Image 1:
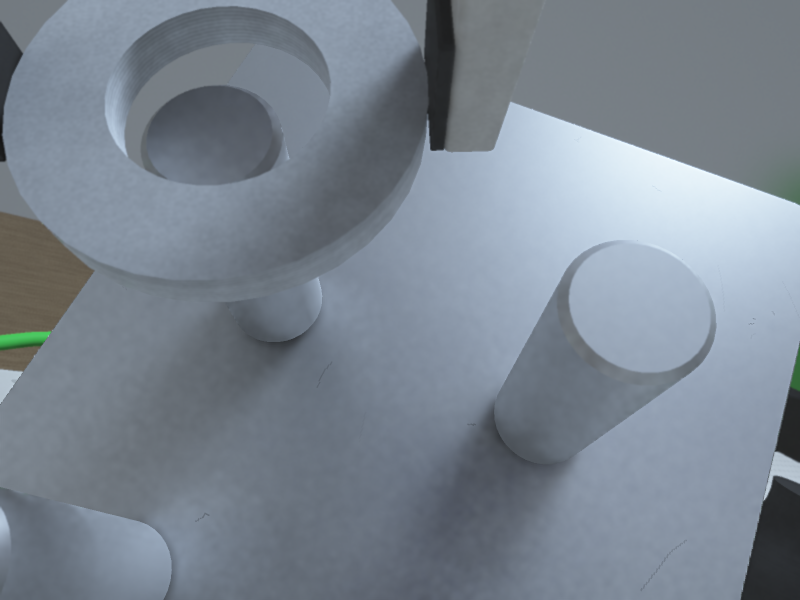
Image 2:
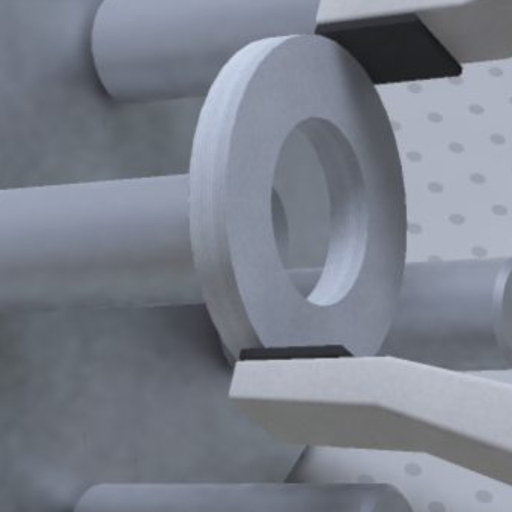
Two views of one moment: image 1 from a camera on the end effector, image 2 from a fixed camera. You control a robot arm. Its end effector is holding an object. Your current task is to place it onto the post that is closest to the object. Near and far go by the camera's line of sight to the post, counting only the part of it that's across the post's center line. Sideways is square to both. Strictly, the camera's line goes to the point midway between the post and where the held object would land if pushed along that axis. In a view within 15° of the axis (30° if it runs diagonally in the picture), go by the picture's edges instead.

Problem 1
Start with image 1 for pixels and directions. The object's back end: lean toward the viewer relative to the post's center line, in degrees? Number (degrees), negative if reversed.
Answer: 0.4

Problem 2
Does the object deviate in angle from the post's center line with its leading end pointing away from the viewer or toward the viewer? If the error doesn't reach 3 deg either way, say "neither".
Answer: neither

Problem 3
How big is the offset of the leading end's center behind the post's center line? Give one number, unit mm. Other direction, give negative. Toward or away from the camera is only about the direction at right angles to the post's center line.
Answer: -2.0

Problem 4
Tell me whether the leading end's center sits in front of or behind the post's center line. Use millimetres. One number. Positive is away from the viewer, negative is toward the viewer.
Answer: -2.0
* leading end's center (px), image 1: (230, 123)
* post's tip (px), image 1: (209, 135)
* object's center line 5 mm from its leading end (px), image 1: (221, 99)
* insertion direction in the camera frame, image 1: [0.00, 0.39, 0.92]
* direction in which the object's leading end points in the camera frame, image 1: [0.00, 0.38, 0.92]
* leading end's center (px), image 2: (283, 213)
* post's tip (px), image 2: (258, 234)
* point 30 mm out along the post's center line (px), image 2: (425, 223)
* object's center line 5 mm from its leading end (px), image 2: (310, 212)
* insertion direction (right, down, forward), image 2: [-0.79, 0.03, 0.62]
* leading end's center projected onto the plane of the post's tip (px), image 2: (265, 215)
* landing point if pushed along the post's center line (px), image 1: (235, 138)
